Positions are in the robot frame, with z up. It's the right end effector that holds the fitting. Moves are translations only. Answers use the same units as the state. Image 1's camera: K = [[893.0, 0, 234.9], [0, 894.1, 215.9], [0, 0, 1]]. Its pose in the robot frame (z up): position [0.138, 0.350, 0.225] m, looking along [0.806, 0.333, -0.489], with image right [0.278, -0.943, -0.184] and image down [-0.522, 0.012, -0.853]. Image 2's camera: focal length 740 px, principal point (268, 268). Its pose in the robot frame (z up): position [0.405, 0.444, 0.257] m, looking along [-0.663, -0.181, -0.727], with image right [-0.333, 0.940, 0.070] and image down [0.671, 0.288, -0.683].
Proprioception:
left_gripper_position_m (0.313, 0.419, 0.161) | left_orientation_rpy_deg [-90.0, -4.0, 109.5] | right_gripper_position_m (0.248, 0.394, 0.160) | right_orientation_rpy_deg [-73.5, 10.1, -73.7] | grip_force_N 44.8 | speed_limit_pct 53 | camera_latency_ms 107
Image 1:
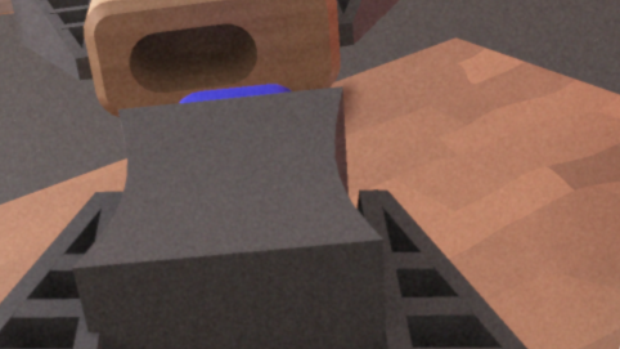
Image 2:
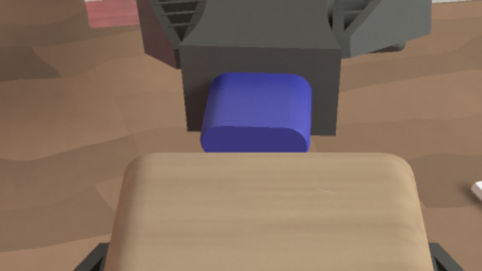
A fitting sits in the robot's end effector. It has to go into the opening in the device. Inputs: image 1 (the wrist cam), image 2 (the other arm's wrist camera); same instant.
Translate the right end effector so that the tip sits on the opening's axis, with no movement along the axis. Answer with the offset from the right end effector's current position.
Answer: (-0.002, 0.007, 0.004)
